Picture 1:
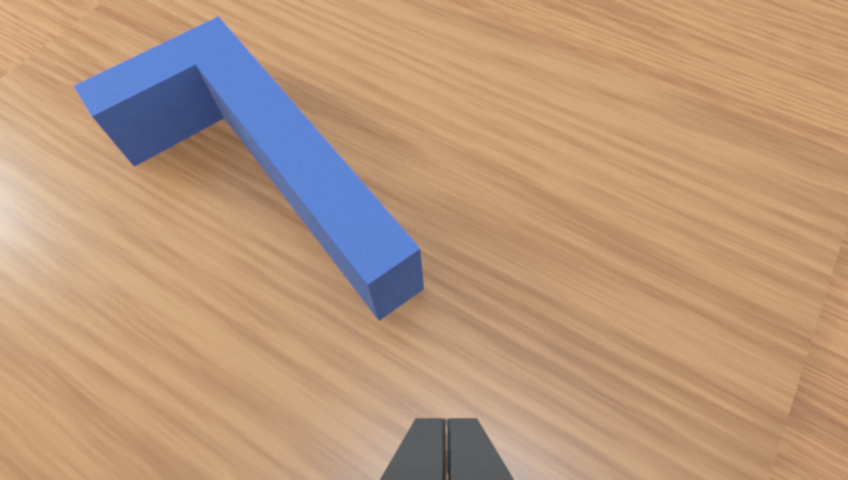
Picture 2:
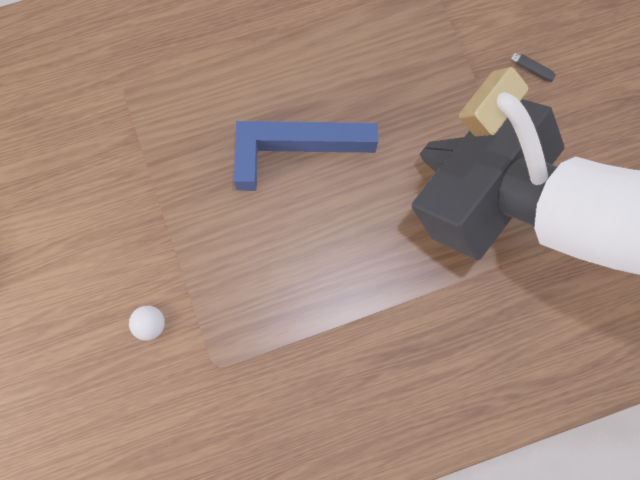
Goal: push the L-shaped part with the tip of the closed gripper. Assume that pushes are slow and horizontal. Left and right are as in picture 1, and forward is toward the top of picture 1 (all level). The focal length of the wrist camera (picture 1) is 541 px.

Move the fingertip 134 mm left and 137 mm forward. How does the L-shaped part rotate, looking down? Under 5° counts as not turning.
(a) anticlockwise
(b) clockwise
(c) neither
b
